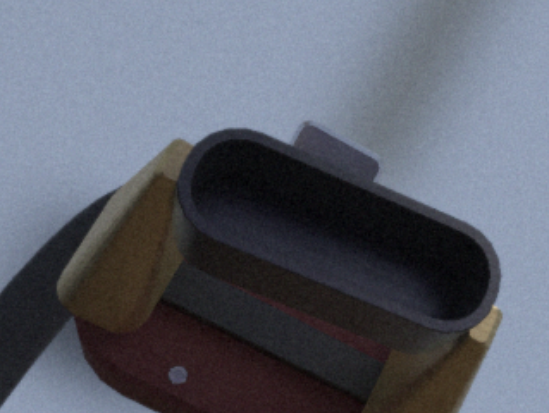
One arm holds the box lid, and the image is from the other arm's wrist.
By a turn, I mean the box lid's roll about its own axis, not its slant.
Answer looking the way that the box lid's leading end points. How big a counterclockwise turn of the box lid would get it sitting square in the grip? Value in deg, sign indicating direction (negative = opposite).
5

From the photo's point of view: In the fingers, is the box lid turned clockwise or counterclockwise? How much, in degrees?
Counterclockwise, 5°

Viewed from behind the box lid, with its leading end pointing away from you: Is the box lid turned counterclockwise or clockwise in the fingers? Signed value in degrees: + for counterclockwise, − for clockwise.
-5
